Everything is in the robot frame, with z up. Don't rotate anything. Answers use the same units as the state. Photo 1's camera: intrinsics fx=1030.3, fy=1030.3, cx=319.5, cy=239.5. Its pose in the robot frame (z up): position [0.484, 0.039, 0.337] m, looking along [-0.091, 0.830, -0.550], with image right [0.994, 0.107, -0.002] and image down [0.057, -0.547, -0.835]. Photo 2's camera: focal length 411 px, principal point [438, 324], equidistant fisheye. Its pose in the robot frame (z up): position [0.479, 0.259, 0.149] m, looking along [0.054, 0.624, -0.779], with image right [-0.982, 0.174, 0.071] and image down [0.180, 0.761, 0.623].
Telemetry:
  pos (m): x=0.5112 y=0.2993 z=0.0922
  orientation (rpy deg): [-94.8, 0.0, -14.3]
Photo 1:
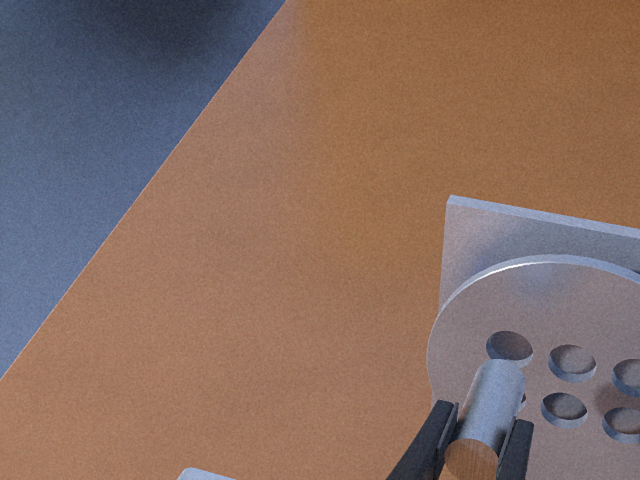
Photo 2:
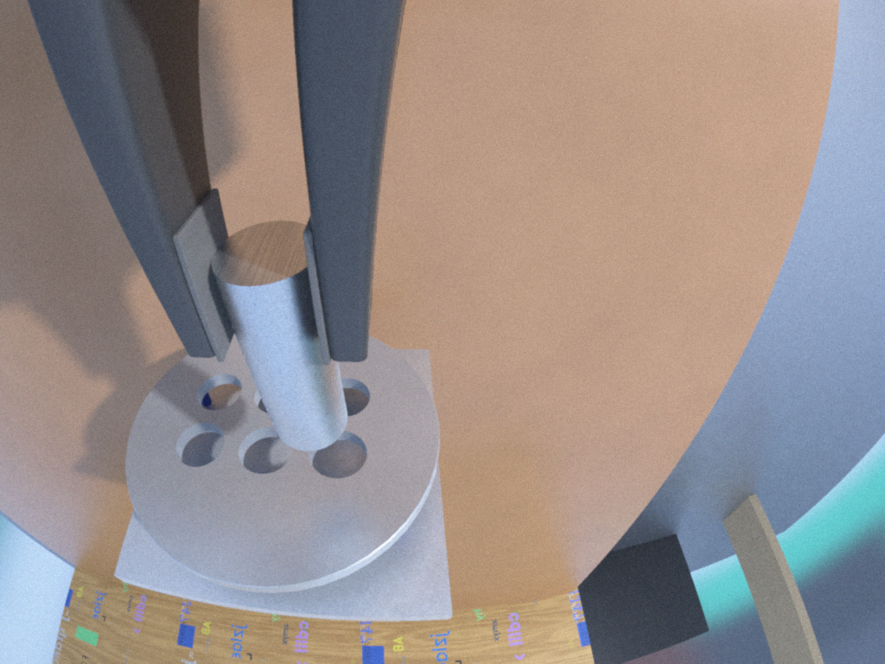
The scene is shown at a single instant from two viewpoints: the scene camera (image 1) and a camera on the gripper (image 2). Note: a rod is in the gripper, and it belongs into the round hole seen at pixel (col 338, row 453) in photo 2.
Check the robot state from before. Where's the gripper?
x=0.5112 y=0.2993 z=0.0922
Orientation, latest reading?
[-94.8, 0.0, -14.3]
